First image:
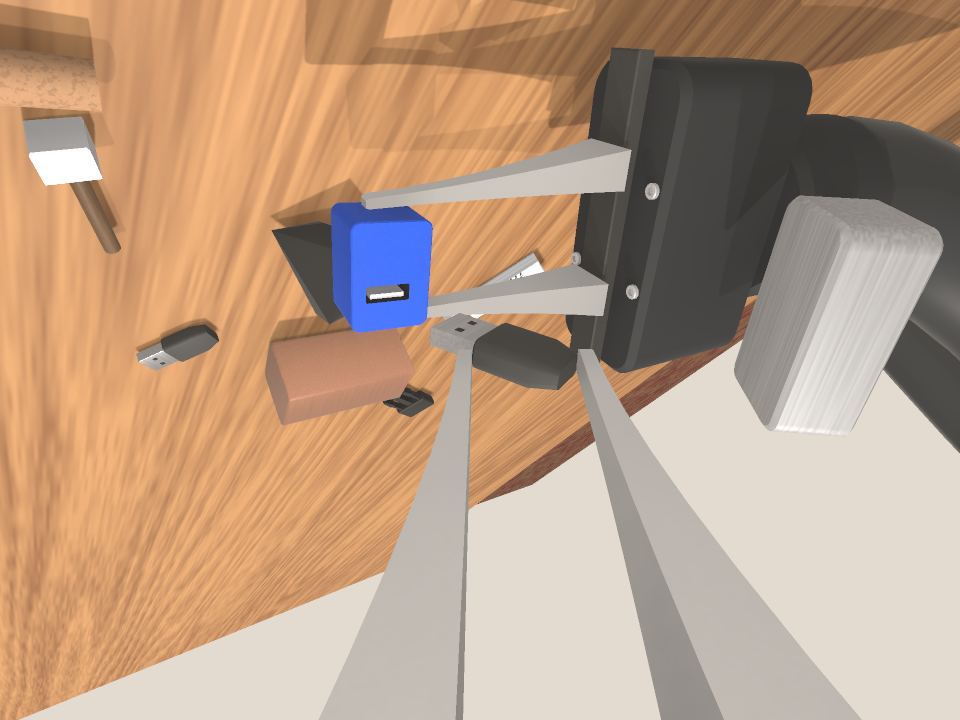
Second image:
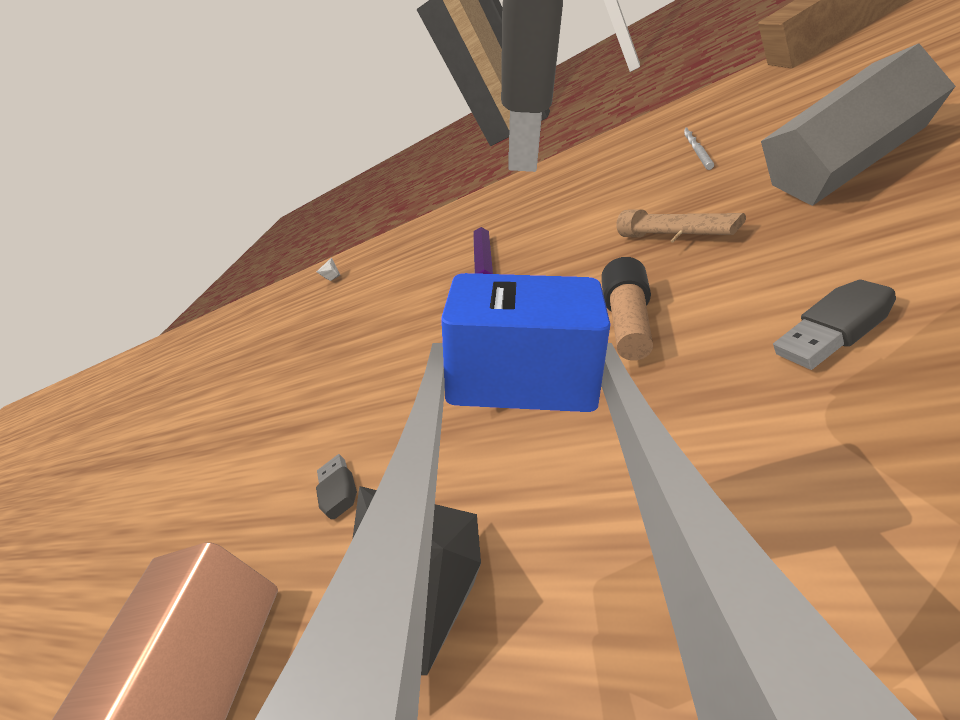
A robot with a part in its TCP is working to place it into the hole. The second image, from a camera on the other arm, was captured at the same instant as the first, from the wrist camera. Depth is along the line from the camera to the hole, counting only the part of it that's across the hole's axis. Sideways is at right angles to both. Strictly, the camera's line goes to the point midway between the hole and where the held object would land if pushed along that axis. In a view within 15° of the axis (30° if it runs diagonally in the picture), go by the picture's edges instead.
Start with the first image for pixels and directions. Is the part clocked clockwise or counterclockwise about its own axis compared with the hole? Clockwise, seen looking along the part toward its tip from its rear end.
clockwise

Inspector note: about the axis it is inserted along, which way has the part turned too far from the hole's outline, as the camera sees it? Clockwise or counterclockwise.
clockwise
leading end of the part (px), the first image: [444, 328]
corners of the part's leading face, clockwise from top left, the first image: [430, 326], [459, 312], [457, 329], [428, 344]
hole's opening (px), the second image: [503, 294]
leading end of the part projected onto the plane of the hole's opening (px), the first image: [400, 282]
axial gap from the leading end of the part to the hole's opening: 28.9 mm

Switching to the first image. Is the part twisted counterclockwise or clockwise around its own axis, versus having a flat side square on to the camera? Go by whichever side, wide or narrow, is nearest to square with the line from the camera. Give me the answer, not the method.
counterclockwise
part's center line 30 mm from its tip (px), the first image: [562, 370]
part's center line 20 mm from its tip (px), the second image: [532, 21]
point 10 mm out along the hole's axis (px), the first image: [401, 308]
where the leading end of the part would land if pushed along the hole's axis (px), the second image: [518, 303]

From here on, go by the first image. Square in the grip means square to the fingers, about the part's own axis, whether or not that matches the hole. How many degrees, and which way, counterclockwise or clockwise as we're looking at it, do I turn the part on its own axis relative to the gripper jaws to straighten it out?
13 degrees counterclockwise
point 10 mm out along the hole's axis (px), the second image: [504, 246]

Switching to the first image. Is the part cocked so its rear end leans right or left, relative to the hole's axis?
right
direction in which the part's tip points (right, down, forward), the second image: [0.02, 0.44, 0.90]

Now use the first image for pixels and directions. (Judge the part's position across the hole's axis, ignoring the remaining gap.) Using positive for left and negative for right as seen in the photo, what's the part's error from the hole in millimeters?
-4.5 mm

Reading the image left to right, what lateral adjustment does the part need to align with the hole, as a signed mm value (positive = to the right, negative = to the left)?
-4.5 mm

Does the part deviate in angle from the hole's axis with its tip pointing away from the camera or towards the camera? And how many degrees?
towards, 20°

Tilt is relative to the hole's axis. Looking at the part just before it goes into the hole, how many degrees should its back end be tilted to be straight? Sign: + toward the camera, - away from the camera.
+20°
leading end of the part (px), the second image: [524, 145]

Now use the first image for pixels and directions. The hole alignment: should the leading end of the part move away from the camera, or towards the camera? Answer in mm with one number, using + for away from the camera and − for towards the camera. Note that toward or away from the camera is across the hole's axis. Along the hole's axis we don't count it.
+0.1
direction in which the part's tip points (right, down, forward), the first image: [-0.85, -0.32, 0.42]
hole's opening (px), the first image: [388, 293]
